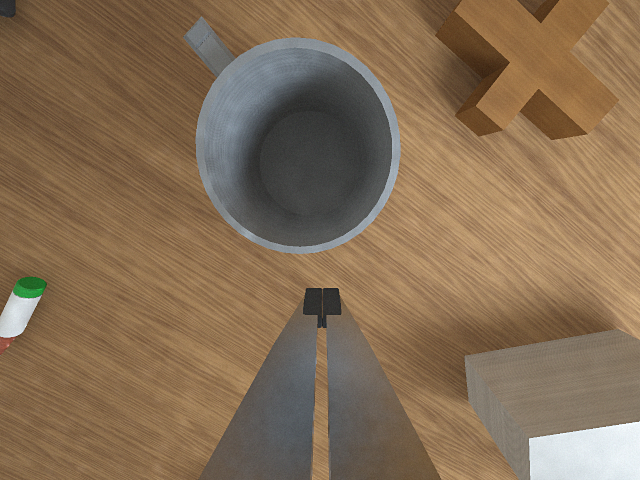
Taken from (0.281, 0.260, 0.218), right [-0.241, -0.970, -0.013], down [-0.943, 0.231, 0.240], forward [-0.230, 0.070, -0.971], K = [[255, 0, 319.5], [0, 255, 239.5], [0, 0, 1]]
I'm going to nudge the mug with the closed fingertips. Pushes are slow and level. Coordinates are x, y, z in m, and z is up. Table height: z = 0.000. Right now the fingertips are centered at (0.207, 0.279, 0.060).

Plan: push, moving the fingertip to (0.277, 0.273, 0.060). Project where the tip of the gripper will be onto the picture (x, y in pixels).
(303, 187)

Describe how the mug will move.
It slides along with almost no turn.

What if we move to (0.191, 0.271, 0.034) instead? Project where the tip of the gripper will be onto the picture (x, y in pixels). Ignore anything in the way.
(337, 294)

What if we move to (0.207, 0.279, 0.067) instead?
(322, 298)

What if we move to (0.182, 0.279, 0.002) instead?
(329, 289)

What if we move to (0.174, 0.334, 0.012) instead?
(271, 316)

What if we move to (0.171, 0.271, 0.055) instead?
(344, 332)

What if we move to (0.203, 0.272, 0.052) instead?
(333, 290)

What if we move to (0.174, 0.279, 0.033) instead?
(332, 315)

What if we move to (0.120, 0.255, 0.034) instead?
(374, 365)
